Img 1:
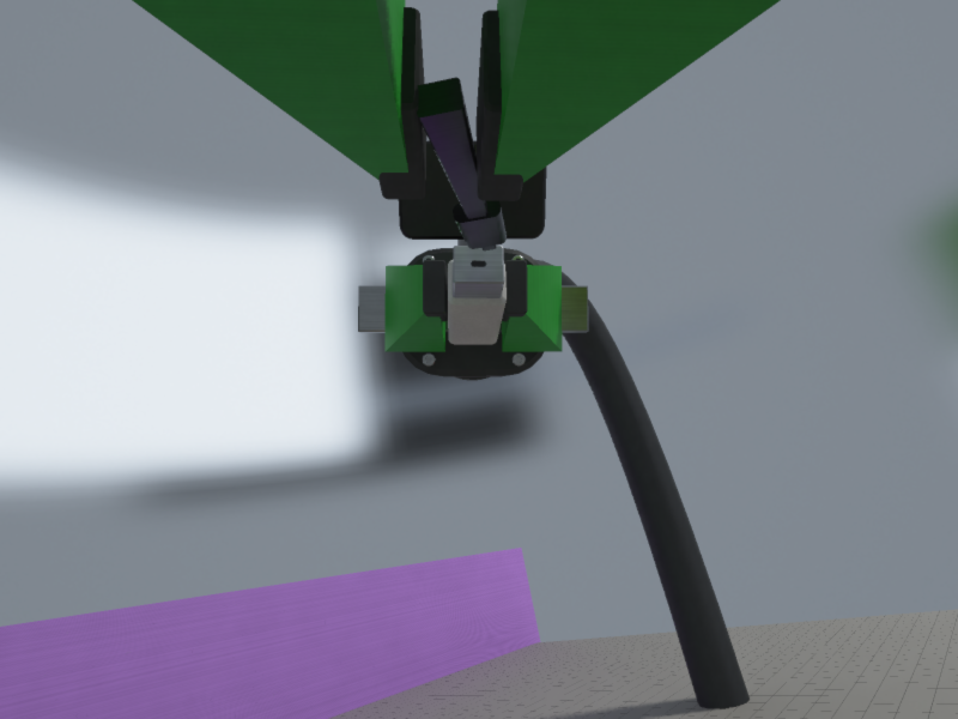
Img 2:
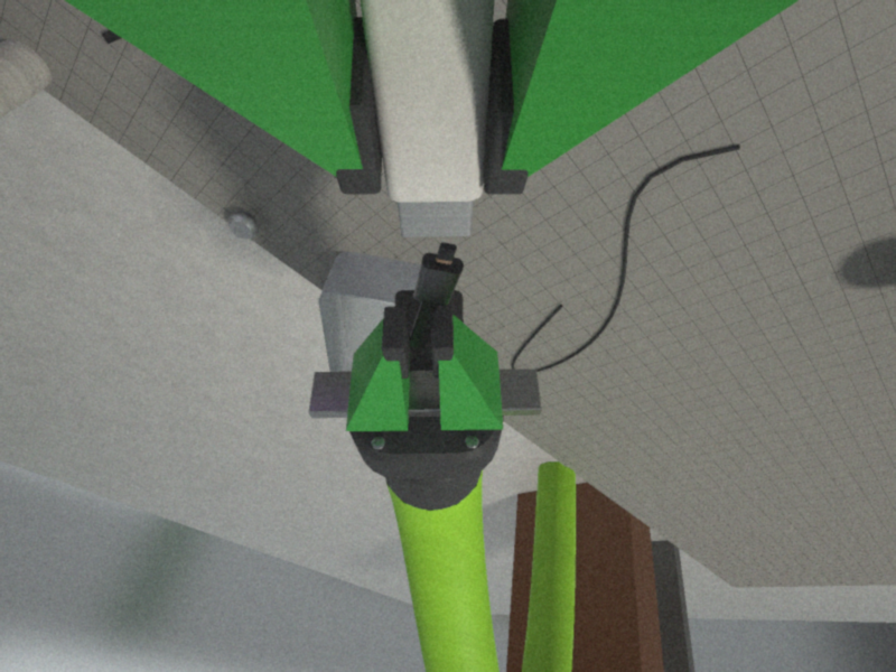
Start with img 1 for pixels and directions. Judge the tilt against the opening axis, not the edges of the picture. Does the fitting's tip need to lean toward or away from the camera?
It needs to lean toward the camera.

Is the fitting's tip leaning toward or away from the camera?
It's leaning away from the camera.

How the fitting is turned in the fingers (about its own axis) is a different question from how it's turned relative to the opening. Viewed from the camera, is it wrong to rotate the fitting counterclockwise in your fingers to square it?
Yes

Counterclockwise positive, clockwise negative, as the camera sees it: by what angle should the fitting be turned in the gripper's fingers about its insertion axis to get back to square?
-8°

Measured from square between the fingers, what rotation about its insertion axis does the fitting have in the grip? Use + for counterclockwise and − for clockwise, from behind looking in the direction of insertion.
8°

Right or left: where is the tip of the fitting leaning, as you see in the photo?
right

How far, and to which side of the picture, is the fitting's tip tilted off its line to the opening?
7° to the right

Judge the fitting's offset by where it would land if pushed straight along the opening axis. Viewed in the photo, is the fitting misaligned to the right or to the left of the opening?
Right

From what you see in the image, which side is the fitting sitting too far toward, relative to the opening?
The right

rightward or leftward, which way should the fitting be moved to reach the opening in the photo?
leftward
